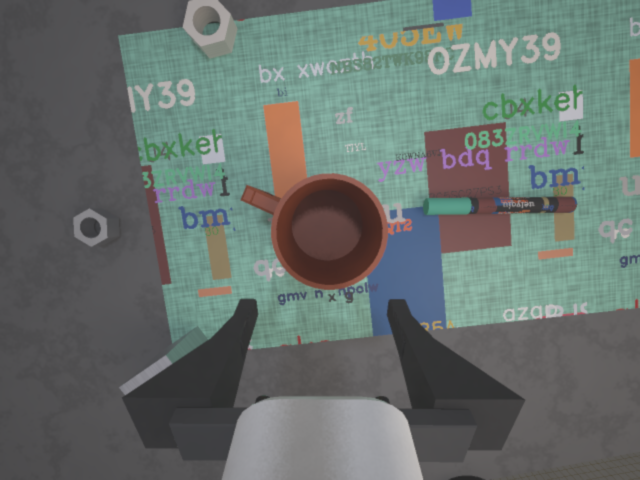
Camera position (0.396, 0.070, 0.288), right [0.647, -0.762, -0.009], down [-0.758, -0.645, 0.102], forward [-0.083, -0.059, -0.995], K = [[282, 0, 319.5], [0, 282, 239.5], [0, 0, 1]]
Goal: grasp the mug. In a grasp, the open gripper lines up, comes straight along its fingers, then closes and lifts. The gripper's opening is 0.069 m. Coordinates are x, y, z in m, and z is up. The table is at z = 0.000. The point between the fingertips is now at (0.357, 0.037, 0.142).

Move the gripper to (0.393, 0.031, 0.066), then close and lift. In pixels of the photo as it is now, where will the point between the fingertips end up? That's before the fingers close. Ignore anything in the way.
(357, 246)

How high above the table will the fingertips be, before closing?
0.066 m

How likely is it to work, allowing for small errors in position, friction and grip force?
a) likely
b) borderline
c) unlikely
c

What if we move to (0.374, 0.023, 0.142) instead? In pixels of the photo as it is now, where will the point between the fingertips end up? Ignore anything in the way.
(362, 299)

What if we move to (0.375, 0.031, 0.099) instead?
(345, 271)
